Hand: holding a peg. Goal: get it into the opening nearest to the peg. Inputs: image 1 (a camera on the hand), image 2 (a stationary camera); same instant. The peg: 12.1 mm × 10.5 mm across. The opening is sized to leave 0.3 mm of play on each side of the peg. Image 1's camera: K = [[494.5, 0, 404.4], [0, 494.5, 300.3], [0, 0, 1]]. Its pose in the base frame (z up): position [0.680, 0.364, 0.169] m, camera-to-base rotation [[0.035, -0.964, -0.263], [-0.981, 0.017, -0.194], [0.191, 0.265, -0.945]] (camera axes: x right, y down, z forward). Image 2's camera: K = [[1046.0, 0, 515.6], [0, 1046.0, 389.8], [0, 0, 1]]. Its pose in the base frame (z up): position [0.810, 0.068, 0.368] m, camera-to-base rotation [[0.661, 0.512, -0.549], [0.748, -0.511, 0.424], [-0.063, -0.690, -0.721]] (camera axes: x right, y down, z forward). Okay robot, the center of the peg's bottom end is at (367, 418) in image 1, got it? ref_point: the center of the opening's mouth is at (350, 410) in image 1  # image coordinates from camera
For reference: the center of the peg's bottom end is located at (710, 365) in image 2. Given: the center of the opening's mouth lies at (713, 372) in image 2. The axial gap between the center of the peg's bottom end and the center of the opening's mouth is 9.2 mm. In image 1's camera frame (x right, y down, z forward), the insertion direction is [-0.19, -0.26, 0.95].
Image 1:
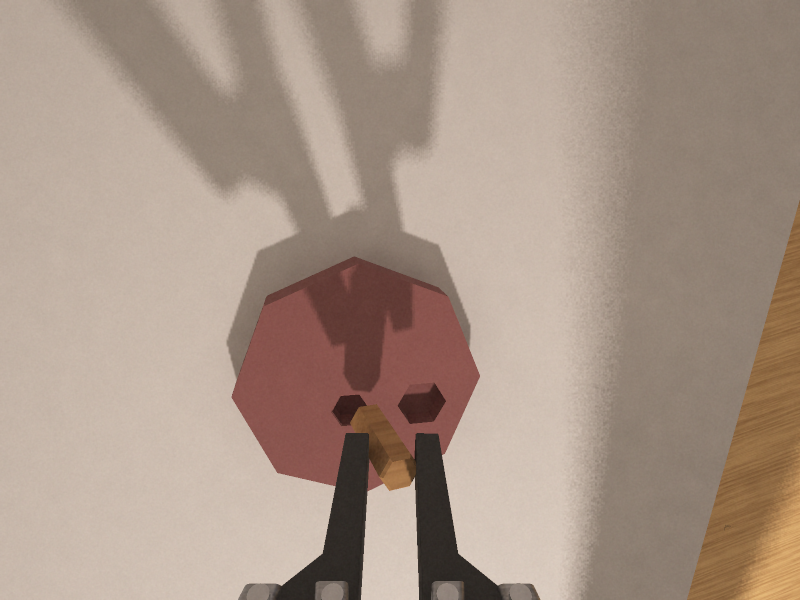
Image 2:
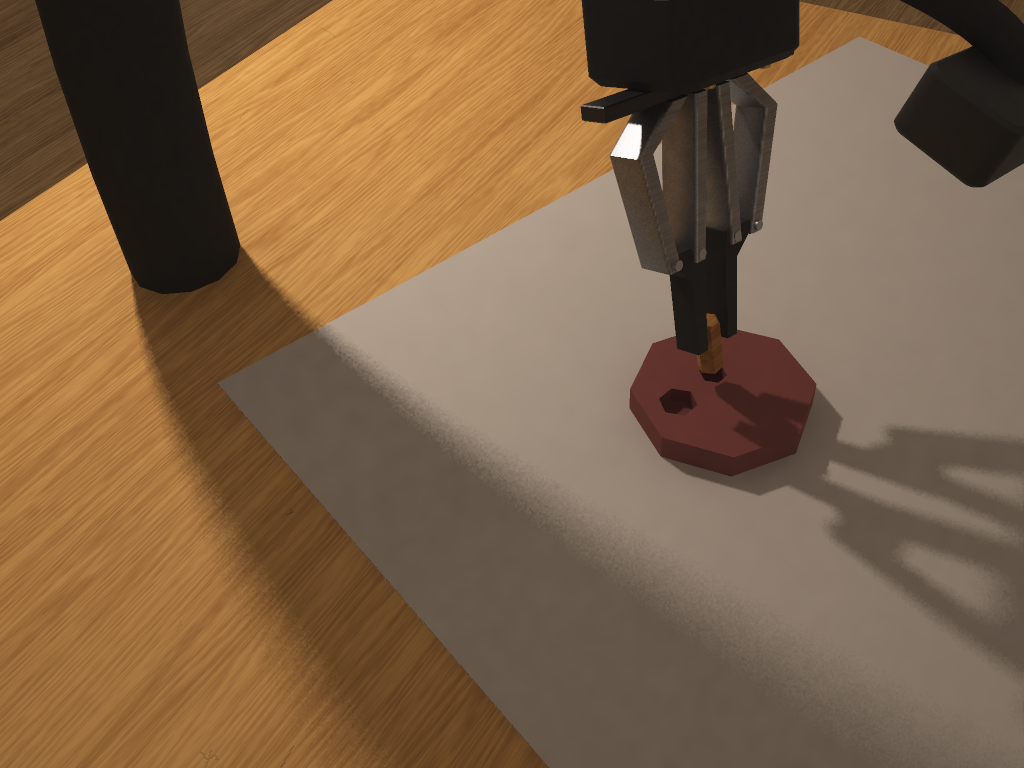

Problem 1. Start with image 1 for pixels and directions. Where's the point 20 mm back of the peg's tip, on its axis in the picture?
(387, 451)
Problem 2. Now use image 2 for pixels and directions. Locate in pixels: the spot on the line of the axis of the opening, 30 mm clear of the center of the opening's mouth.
(718, 325)
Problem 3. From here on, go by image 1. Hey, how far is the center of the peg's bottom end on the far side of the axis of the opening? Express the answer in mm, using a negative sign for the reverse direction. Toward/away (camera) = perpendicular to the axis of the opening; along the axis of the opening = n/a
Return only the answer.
0
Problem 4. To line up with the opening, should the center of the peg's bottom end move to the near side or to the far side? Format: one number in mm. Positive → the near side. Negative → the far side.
0
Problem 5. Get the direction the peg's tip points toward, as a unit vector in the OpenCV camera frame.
[-0.36, -0.27, 0.89]
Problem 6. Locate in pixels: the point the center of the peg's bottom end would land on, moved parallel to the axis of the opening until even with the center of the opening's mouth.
(363, 405)
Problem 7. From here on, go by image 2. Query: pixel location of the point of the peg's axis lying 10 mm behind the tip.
(709, 351)
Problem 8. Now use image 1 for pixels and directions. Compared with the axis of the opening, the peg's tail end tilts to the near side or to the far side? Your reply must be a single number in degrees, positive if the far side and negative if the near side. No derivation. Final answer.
3.0
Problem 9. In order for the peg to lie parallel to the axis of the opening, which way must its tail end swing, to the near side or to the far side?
Near side
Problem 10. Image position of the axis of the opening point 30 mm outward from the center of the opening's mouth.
(359, 459)
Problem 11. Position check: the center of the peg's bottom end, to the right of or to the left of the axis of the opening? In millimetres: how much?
Right, 5 mm
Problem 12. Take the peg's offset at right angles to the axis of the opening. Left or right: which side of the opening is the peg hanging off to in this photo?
right
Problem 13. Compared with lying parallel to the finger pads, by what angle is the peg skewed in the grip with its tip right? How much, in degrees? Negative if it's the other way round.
-20.4
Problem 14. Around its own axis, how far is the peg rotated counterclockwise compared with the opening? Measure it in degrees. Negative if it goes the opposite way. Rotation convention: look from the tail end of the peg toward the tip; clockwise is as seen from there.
-1.2
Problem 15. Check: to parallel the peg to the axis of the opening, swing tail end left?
Yes
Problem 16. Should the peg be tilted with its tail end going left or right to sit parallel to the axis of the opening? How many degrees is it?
Left, 10.0°
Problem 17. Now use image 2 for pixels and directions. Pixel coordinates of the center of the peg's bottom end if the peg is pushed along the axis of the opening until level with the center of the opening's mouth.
(709, 379)
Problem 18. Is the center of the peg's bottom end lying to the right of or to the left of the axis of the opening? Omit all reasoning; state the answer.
Left
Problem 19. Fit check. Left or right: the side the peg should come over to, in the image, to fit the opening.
Right
